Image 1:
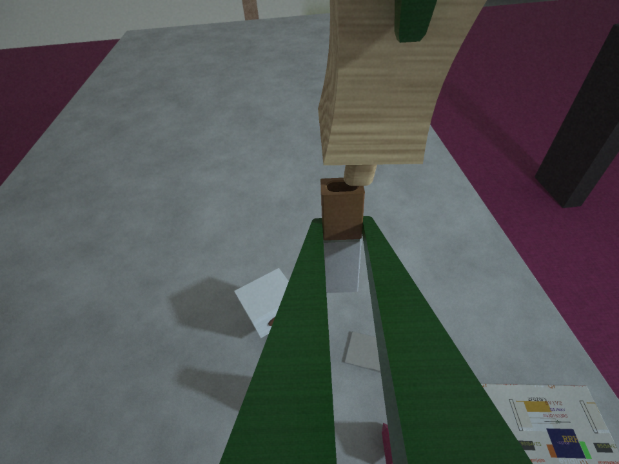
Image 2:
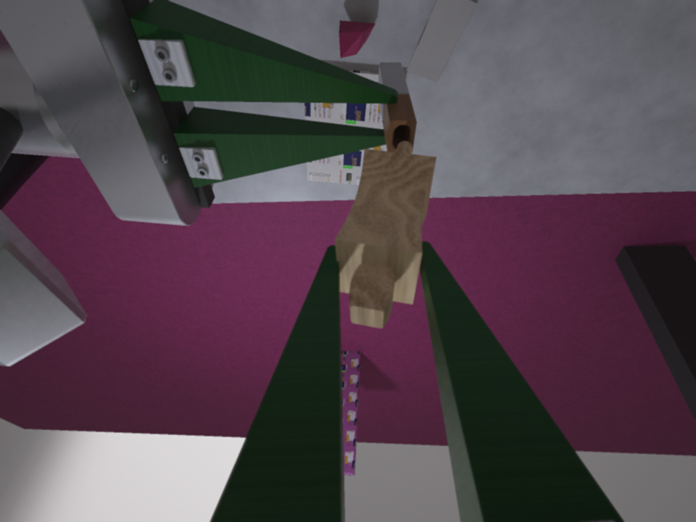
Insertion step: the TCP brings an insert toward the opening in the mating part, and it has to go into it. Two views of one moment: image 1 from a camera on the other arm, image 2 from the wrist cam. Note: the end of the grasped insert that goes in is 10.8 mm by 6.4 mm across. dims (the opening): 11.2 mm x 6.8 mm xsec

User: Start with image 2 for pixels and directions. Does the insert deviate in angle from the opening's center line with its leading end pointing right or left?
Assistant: Right
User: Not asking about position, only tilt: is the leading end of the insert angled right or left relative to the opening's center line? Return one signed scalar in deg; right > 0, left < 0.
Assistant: 15
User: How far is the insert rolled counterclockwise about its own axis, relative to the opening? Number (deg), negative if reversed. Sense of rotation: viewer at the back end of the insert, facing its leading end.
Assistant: 2
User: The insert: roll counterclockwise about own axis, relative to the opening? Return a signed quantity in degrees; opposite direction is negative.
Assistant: 2
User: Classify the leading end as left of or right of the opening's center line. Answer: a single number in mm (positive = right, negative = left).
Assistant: 0.1
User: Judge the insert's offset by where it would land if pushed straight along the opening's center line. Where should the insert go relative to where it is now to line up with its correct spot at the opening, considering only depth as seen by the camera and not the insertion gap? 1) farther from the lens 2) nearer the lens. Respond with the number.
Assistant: 2
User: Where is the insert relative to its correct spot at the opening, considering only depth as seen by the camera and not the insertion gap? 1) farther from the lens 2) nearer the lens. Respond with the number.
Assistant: 1
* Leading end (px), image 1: [358, 179]
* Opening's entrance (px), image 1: [342, 185]
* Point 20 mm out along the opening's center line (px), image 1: [342, 133]
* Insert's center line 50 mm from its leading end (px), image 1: [386, 38]
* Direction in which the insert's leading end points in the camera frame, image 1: [-0.03, 0.56, 0.83]
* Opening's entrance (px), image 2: [401, 137]
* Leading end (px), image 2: [404, 151]
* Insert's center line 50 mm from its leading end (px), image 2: [384, 239]
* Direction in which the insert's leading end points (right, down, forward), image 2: [0.22, -0.79, 0.58]
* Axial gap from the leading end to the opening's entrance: 1.1 mm
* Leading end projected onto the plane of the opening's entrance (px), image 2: [404, 149]
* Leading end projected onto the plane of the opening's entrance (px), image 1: [357, 182]
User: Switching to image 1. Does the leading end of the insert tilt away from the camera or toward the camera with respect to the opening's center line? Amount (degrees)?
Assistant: Away, 14°
